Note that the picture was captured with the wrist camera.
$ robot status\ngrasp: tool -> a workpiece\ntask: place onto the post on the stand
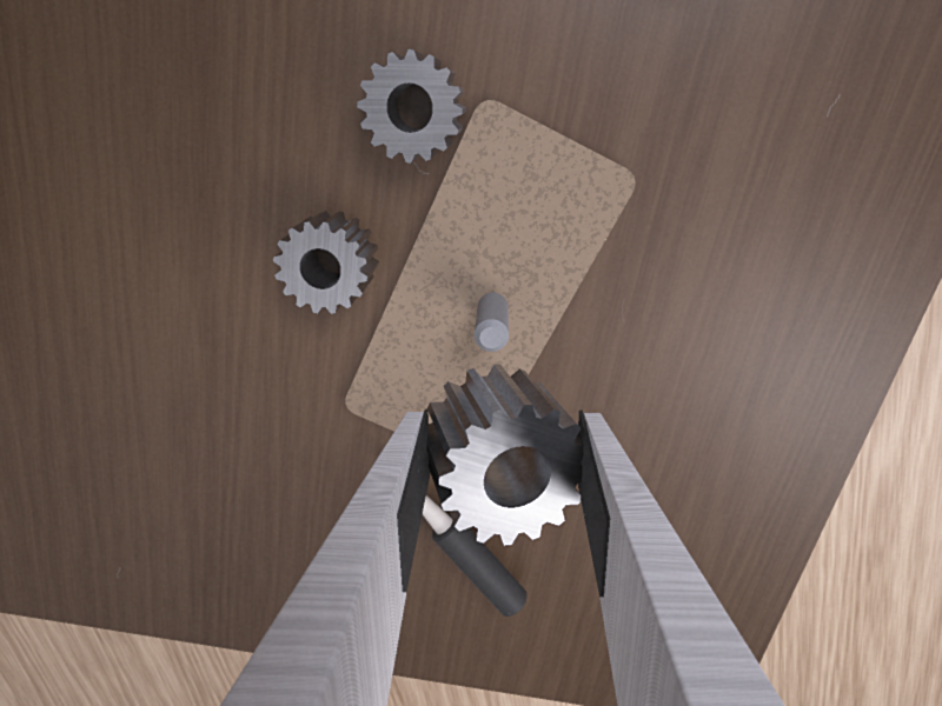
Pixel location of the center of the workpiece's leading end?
[489, 429]
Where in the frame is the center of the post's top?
[491, 337]
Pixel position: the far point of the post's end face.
[490, 348]
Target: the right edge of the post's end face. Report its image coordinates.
[502, 338]
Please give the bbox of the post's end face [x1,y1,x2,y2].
[479, 327, 502, 348]
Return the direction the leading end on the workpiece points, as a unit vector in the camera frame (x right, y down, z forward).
[-0.24, -0.34, 0.91]
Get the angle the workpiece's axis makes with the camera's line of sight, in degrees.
31°
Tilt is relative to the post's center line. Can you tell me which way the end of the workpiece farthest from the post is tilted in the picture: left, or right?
Right
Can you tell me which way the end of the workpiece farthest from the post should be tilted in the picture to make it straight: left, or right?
Left
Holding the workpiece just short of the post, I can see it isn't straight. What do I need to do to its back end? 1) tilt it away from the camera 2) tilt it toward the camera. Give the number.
1
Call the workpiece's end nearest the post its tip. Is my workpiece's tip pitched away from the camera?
Yes.
